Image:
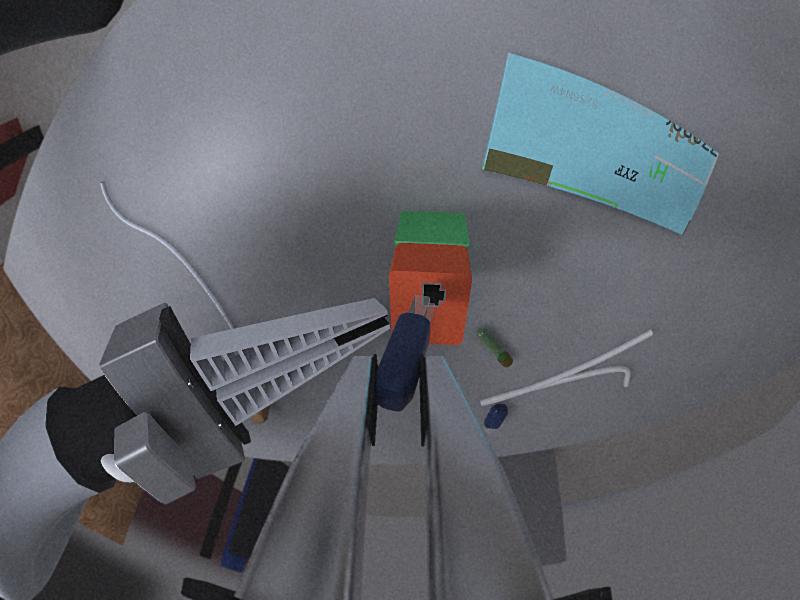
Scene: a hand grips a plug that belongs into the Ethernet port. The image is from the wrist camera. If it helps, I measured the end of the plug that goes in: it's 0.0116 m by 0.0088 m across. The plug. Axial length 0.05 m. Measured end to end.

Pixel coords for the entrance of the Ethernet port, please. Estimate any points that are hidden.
(431, 295)

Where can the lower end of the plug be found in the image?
(422, 305)

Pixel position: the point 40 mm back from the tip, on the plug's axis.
(397, 378)

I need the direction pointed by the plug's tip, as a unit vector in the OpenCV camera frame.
[0.26, -0.64, 0.73]

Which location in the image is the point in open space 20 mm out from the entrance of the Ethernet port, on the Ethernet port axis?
(430, 325)

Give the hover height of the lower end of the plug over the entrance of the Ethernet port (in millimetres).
9.1 mm

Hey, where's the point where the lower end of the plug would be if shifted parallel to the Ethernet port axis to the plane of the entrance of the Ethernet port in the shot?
(423, 292)

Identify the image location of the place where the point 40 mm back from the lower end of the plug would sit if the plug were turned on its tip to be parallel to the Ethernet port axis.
(416, 380)

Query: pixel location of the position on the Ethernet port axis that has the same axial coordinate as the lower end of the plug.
(430, 308)

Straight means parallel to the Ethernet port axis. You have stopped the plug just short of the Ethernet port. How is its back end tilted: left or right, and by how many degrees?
Left, 9°

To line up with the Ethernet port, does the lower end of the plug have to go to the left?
No

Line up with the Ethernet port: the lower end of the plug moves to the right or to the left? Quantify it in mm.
Right, 3.8 mm

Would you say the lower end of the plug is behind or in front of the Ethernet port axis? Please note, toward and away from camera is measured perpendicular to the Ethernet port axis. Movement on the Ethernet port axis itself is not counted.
In front

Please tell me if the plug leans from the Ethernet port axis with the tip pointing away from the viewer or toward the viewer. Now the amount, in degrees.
Toward, 1 degree
